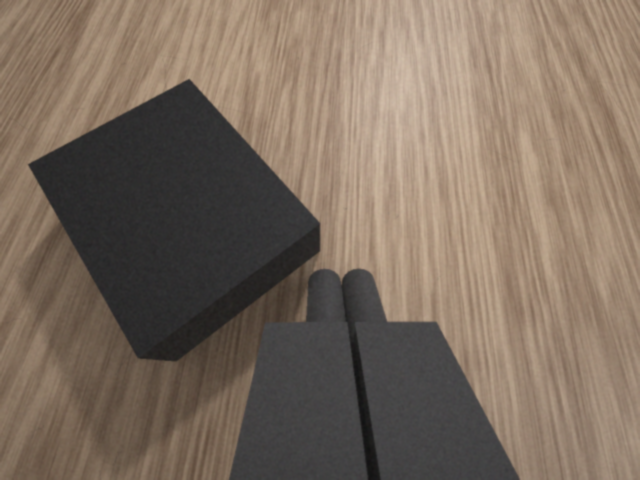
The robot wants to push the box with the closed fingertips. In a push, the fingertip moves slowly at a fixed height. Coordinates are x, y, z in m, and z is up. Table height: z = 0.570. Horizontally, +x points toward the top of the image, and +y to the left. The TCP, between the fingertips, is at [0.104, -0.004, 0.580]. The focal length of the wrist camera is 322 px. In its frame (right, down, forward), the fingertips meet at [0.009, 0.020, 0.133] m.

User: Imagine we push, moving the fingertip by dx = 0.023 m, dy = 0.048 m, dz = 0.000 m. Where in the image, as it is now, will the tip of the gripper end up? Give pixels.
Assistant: [231, 237]

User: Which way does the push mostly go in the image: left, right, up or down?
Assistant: left

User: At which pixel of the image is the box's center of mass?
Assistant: [183, 210]

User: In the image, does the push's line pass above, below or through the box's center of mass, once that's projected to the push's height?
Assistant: Through it

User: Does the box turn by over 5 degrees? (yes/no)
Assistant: no
